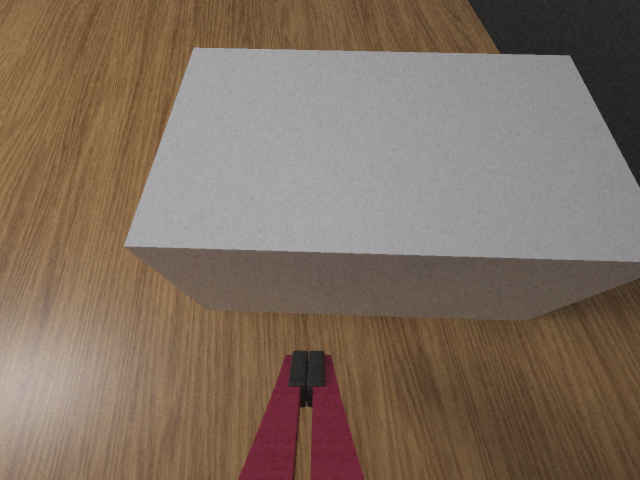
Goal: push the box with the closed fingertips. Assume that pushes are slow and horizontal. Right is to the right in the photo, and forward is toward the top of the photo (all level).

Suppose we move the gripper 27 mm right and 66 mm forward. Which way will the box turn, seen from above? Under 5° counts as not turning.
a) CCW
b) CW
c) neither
c

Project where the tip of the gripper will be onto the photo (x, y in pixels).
[365, 219]

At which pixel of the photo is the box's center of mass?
[371, 194]
